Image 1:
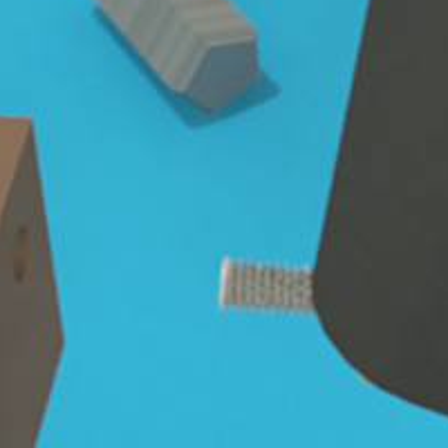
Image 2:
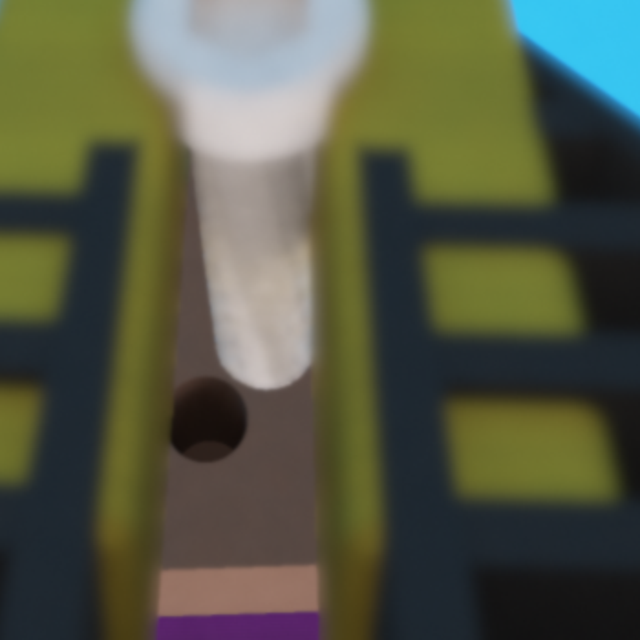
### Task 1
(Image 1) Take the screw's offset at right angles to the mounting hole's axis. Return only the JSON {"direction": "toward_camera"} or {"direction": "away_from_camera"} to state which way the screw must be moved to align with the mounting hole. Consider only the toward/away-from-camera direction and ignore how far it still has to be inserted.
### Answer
{"direction": "away_from_camera"}
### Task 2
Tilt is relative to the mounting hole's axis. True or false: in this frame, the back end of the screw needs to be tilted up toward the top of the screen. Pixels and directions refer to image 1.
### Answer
True
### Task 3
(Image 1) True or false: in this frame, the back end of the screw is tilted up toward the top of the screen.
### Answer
False
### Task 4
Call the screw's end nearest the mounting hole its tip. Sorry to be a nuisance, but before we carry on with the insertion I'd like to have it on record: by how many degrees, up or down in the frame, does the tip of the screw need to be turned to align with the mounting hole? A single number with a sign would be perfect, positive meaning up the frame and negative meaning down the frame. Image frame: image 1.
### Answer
-2°
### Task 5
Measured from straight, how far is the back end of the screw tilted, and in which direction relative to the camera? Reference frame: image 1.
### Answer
5°, away from the camera
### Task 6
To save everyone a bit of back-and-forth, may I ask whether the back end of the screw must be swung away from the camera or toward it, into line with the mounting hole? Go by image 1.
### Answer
Toward
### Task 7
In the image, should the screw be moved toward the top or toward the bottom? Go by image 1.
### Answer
Top
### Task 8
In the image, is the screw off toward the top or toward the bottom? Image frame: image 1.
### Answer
Bottom
